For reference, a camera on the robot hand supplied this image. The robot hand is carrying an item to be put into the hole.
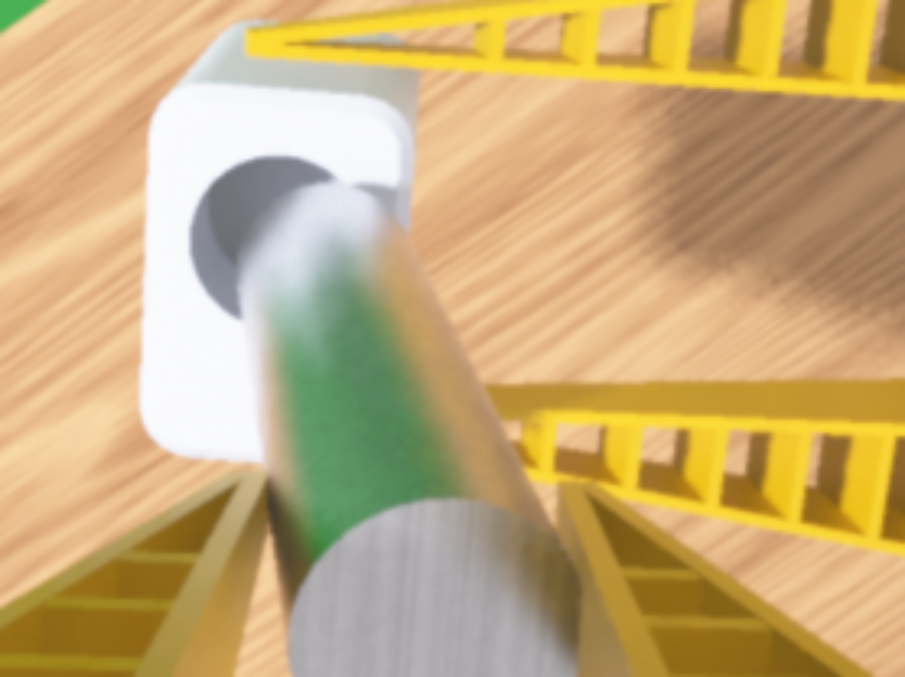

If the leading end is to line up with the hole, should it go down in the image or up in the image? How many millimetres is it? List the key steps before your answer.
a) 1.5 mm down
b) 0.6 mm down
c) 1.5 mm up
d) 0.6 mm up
Leading end at (326, 271), hole at (279, 244)
Gap along the axis ≈ 5.2 mm
Pushed straight in, it lands at (329, 258)
Its miss has a component of 14.3 px down in the image
Scale that way ≈ 9.74 px/mm
Offset = 14.3 / 9.74 = 1.5 mm
Answer: c
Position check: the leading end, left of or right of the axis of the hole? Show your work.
Leading end at (326, 271), hole at (279, 244)
Gap along the axis ≈ 5.2 mm
Pushed straight in, it lands at (329, 258)
Its miss has a component of 49.4 px right
Scale that way ≈ 10.01 px/mm
Offset = 49.4 / 10.01 = 4.9 mm
Answer: Right
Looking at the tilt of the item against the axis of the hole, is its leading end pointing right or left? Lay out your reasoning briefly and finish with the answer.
Leading end at (326, 271)
50 mm back along its center line: (381, 448)
If it were straight, that would be at (286, 443)
The difference has a component of 93.8 px right
At about 13.84 px/mm, that's 93.8 / 13.84 = 6.8 mm
Its rear end leans asin(6.8 / 50) = 8° that way, so its leading end points left
Answer: Left
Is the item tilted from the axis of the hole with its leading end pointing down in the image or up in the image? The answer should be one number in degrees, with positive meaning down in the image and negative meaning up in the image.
-1
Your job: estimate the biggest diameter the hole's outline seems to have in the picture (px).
183 px
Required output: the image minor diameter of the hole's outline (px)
175 px
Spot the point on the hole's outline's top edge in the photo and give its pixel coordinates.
(276, 154)
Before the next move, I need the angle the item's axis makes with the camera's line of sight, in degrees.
16°
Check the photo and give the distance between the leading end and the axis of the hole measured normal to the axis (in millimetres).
5.2 mm
